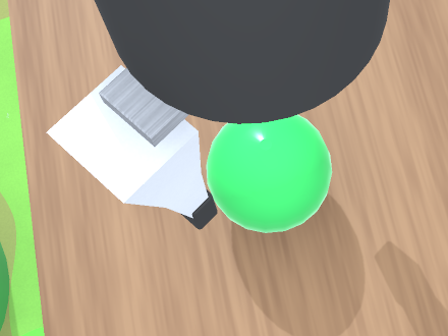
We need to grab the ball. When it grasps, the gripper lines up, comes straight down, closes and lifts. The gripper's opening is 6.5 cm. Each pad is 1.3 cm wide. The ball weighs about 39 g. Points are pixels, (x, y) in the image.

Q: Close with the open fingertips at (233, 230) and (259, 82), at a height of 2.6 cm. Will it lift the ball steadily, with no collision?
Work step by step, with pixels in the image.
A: Way in: clear.
The fingers overlap it by 2.4 cm from their tips.
Width at the pads: 4.9 cm
Once gripped, the pads press on it about 15° from head-on.
Weight: about 39 g
Center of mass: (269, 170), 1.0 cm horizontally from the middle of where it's gripped
The pads can hold that.
Answer: Yes
